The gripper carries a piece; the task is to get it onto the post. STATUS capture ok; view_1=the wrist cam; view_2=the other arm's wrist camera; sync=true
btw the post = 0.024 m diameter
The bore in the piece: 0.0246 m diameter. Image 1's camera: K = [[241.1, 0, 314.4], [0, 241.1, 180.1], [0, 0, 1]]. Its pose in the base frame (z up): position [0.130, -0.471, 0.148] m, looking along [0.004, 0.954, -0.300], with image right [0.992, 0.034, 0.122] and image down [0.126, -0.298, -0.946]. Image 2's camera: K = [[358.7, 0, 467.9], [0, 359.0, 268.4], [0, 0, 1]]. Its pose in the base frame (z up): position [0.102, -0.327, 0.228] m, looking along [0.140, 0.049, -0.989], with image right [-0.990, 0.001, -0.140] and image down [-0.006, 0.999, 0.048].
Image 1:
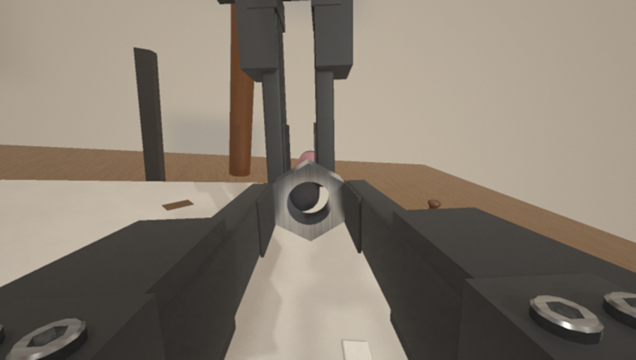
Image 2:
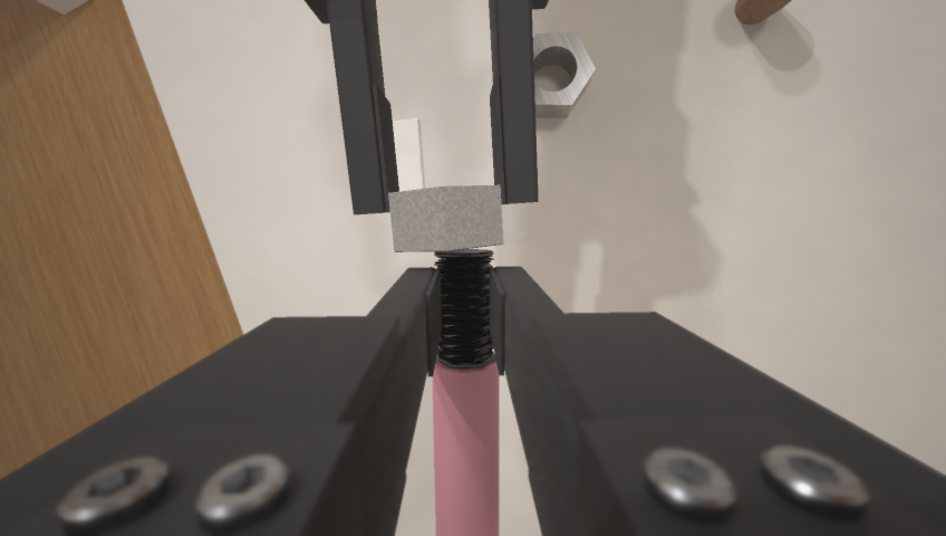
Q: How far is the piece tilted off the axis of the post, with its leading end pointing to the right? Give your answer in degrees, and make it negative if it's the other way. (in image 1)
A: -3

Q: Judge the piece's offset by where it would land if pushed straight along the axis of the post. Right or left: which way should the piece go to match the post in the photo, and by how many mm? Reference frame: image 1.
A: Left, 5 mm

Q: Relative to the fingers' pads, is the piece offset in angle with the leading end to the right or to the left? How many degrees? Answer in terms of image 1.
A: 0°

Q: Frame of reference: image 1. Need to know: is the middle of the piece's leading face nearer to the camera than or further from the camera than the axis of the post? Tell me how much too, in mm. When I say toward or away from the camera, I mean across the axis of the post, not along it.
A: 2 mm nearer

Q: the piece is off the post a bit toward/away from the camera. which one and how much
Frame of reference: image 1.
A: toward, 2 mm

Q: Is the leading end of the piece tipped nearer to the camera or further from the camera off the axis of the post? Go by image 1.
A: further
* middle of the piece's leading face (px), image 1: [309, 194]
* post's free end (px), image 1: [301, 195]
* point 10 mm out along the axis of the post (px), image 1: [299, 199]
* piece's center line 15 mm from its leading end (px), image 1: [309, 200]
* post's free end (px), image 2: [463, 251]
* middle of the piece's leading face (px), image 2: [450, 245]
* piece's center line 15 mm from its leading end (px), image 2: [447, 205]
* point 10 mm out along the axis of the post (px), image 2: [463, 224]
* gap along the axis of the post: 2 mm
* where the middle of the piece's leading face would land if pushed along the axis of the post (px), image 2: [450, 251]
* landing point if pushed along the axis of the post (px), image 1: [309, 193]

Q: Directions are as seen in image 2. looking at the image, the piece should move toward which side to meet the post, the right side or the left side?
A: the right side
